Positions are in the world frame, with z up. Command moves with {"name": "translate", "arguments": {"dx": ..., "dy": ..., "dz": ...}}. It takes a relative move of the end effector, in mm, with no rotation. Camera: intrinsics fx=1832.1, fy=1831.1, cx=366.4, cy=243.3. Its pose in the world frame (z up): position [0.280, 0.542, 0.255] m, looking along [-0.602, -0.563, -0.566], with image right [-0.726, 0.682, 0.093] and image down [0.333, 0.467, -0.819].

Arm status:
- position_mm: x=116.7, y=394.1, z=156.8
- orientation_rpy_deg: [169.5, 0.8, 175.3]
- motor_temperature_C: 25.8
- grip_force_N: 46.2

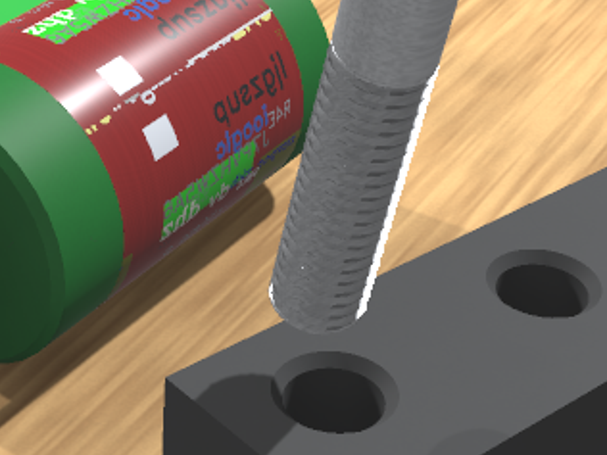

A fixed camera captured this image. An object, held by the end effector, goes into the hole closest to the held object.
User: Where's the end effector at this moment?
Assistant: x=116.7, y=394.1, z=156.8

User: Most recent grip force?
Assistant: 46.2 N

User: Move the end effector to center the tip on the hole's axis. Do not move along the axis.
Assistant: {"name": "translate", "arguments": {"dx": 0.6, "dy": 6.8, "dz": 0.0}}
